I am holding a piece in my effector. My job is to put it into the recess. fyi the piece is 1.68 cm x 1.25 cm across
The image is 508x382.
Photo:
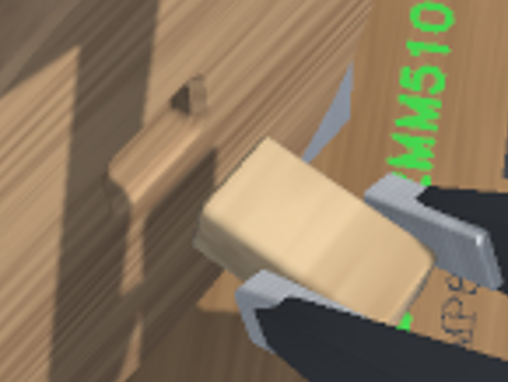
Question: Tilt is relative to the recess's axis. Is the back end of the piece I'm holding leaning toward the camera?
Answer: No.
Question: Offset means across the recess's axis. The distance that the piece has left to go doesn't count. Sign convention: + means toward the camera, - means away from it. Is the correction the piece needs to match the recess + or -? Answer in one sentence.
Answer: The correction is +.
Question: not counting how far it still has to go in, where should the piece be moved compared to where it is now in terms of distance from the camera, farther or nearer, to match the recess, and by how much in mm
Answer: nearer, 11.7 mm
